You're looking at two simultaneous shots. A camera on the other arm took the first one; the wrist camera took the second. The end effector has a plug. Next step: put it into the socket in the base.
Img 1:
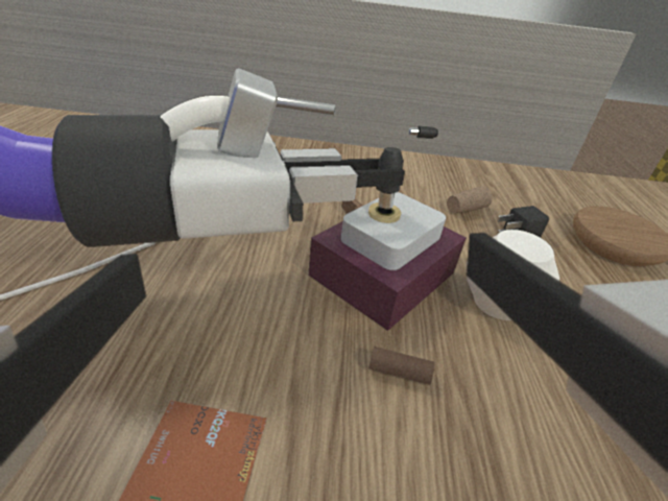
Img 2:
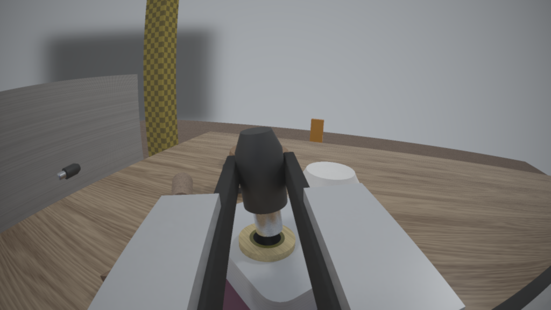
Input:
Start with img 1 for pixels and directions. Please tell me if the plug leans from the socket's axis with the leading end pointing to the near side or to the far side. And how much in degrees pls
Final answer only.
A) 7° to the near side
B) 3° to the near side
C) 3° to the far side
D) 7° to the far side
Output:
A

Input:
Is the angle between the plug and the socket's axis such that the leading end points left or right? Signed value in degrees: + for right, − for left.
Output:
4

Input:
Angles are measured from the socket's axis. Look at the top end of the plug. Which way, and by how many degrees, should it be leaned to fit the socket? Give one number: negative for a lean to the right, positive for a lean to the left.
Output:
-4°

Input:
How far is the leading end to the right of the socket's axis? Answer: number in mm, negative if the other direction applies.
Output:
-0.2

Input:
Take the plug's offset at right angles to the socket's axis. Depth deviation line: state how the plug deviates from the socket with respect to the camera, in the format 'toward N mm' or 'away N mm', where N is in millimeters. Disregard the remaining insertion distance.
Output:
toward 1.2 mm

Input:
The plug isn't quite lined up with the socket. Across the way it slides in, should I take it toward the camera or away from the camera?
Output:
away
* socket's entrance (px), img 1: [385, 210]
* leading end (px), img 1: [385, 207]
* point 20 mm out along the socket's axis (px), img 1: [389, 186]
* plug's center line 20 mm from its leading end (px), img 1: [388, 180]
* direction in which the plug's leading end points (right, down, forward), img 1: [-0.06, 0.87, 0.48]
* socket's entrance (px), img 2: [267, 237]
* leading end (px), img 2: [269, 231]
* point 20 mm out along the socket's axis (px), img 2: [268, 195]
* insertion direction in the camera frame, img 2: [-0.04, 0.95, 0.32]
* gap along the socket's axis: 3.4 mm
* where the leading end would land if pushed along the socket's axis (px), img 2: [269, 238]
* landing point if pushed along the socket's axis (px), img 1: [384, 211]
